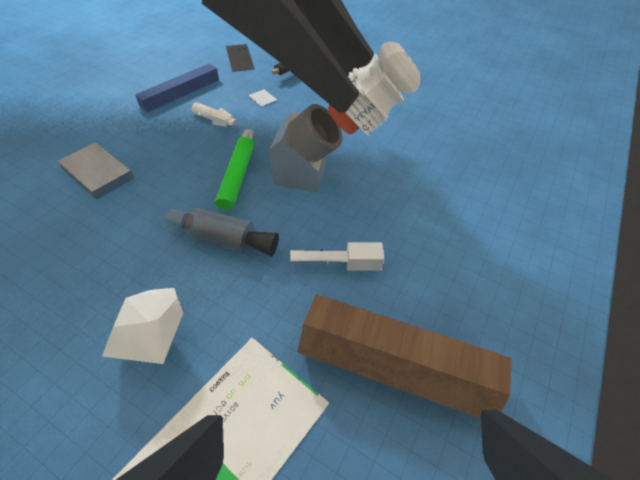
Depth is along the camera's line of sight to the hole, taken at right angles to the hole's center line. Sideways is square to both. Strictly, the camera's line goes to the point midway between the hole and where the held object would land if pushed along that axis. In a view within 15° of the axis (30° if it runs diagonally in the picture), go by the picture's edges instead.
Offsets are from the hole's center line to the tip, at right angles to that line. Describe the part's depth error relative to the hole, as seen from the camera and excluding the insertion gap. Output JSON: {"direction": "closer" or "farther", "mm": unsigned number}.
{"direction": "closer", "mm": 4.5}
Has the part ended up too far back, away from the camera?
No
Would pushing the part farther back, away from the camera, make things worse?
No
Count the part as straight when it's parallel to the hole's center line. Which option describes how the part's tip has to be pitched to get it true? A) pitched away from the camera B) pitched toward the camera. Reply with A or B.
A
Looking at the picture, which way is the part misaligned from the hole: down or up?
Down
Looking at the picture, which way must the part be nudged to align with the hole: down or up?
Up
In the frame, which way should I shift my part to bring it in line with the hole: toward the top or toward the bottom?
top
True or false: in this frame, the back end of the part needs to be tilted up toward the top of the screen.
False
